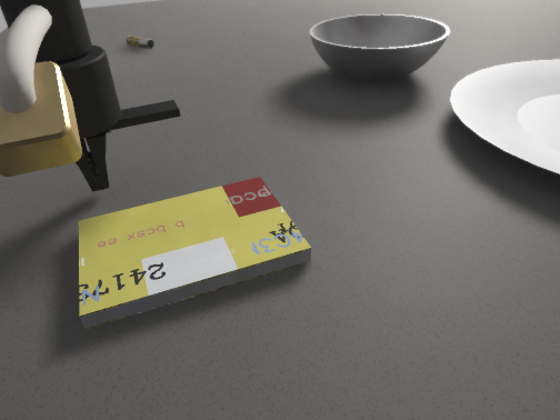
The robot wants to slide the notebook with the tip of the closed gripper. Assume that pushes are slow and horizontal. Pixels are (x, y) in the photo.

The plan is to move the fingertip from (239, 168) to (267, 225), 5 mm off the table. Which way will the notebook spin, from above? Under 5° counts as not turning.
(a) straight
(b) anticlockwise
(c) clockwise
c
